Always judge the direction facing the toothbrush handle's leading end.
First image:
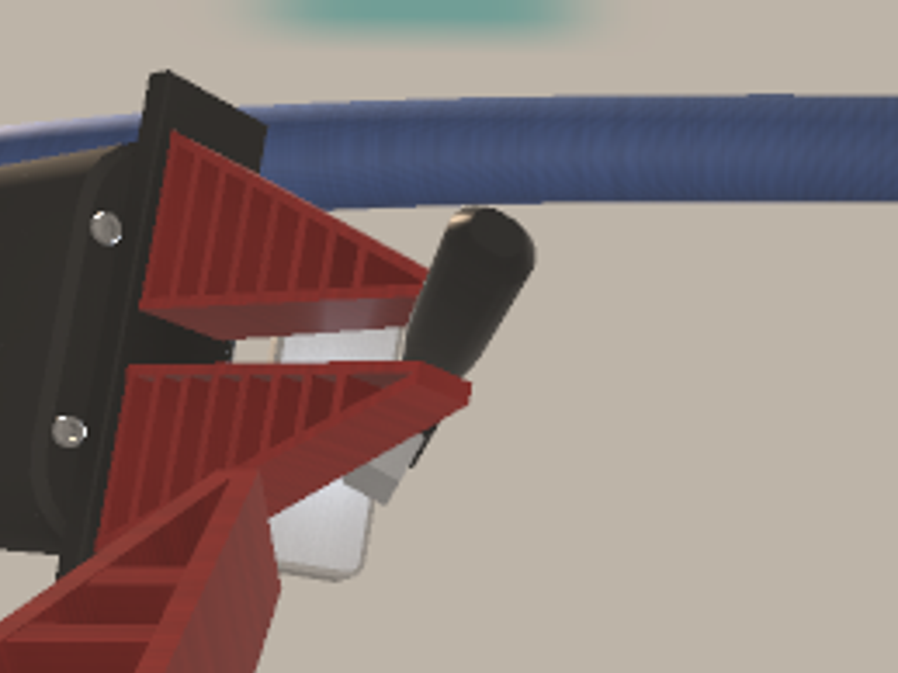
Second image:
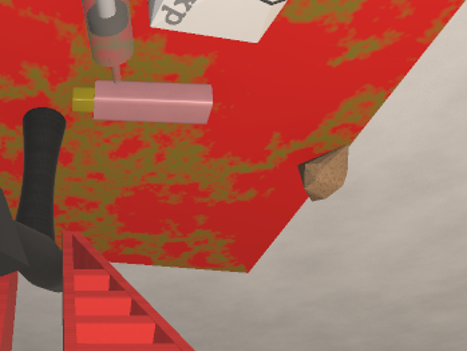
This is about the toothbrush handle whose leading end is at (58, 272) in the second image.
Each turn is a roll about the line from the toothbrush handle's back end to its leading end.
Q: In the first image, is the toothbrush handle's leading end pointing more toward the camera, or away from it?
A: Toward
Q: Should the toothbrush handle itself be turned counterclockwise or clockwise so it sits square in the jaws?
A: Counterclockwise
